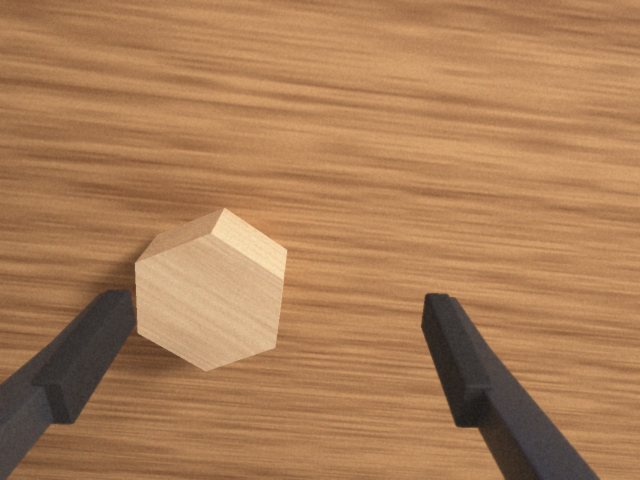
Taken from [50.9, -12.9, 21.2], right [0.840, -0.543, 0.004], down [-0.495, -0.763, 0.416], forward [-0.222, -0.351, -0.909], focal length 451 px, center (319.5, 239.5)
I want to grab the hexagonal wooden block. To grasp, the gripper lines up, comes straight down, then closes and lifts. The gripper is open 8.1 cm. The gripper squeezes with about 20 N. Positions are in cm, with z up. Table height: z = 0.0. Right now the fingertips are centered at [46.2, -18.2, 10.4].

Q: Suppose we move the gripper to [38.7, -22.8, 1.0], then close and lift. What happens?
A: A finger catches its edge, and pushes it aside.

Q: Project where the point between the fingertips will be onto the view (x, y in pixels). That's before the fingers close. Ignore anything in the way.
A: [227, 336]
